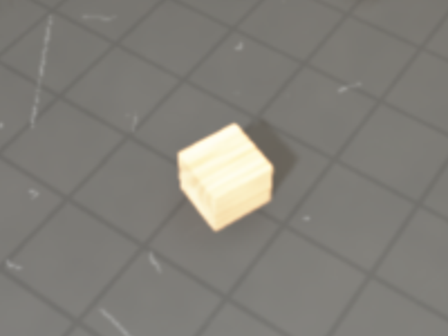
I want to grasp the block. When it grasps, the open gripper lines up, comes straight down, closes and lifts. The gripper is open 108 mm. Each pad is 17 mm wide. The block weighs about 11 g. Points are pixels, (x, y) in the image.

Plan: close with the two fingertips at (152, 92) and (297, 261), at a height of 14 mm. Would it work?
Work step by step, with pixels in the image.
Way in: clear.
The fingers overlap it by 11 mm from their tips.
Width at the pads: 26 mm
Once gripped, the pads press on it head-on.
Weight: about 11 g
Center of mass: (225, 177), 1 mm horizontally from the middle of where it's gripped
The pads can hold that.
Answer: Yes
